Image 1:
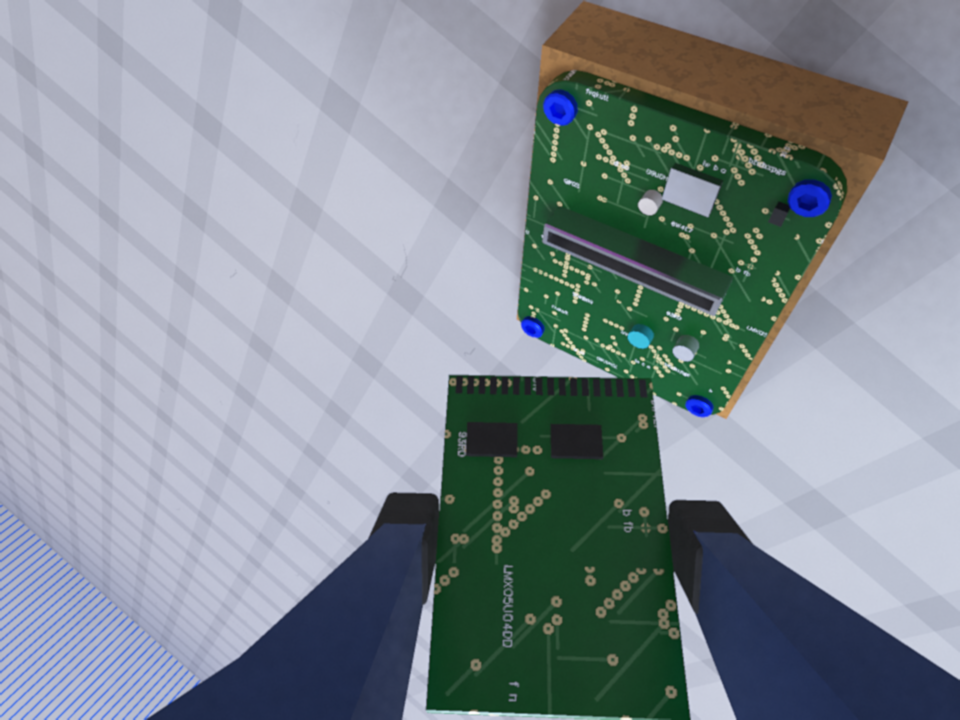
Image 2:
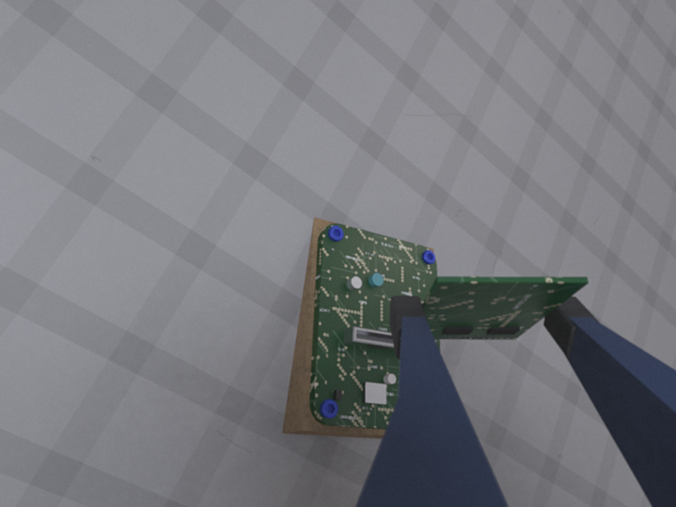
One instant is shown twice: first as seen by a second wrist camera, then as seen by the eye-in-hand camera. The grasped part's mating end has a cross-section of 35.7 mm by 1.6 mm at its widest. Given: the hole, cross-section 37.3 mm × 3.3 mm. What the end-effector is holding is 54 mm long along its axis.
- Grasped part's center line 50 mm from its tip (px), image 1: (556, 687)
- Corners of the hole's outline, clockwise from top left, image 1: (548, 230), (714, 301), (709, 311), (546, 241)
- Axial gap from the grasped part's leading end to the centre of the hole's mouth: 35 mm
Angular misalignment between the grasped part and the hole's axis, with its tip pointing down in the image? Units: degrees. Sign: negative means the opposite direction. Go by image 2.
11
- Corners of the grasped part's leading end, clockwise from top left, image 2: (406, 334), (514, 335), (515, 339), (407, 339)
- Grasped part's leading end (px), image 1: (549, 378)
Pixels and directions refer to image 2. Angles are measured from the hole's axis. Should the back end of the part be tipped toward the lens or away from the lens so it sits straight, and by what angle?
Away from the lens, 27°
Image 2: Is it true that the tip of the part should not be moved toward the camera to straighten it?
No
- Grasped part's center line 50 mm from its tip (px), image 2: (507, 284)
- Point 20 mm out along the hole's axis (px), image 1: (584, 335)
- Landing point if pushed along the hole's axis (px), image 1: (630, 254)
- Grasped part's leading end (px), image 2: (460, 337)
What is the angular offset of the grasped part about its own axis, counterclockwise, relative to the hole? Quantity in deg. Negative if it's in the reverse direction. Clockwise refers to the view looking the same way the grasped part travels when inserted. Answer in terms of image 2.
1
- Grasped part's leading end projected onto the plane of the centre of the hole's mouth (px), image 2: (397, 352)
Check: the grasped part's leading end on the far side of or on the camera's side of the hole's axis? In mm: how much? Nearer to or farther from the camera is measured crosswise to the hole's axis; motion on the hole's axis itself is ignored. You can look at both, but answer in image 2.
Camera's side, 1 mm
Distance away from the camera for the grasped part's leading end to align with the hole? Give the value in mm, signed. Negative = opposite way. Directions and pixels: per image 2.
1
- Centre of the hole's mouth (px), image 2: (397, 340)
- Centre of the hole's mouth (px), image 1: (626, 270)
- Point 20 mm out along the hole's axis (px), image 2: (430, 331)
